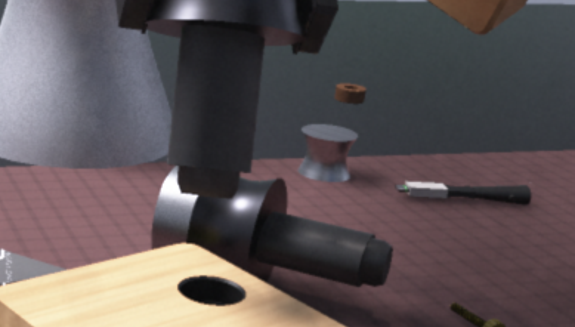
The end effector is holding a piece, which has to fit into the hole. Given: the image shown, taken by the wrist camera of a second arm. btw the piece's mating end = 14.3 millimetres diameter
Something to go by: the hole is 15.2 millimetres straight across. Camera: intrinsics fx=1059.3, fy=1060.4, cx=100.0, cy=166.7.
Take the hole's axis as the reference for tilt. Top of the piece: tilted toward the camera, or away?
Away

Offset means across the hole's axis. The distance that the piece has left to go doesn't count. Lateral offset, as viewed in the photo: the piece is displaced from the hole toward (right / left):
Left

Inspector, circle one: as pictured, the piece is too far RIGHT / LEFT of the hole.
Left
